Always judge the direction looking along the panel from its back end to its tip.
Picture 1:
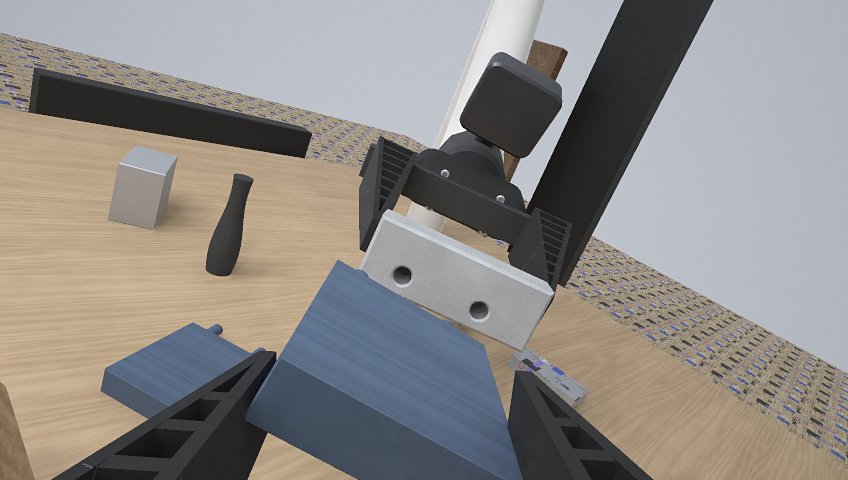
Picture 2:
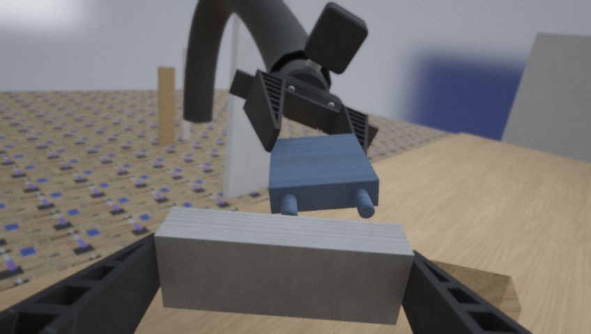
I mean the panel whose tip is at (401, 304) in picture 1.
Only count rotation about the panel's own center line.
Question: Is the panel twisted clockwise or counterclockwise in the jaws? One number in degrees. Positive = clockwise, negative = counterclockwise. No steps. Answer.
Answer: 27
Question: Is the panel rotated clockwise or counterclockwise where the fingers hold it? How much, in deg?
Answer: Clockwise, 27°
